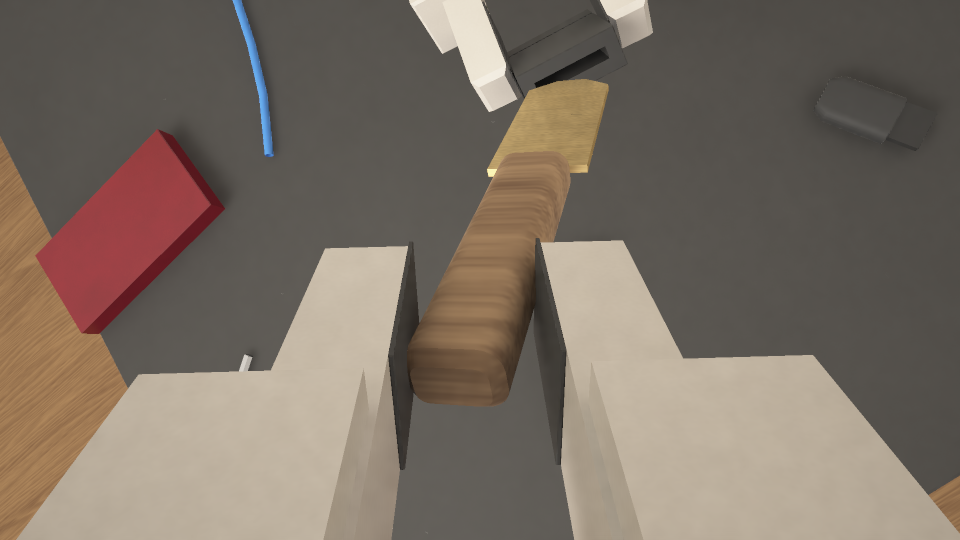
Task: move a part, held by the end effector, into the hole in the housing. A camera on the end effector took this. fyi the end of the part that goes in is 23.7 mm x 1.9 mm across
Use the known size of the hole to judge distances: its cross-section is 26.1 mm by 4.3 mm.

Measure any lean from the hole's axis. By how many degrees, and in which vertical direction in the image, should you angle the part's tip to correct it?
7.9° down
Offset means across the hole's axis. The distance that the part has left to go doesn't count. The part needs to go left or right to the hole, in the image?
Right
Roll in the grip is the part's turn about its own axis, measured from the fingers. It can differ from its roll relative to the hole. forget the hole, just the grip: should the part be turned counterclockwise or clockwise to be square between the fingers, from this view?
clockwise
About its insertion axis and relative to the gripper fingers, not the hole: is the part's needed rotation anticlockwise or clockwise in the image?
clockwise
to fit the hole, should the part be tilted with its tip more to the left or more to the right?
left
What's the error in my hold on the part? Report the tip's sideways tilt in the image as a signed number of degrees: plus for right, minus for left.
15.2°
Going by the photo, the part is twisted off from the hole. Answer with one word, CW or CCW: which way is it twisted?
CW
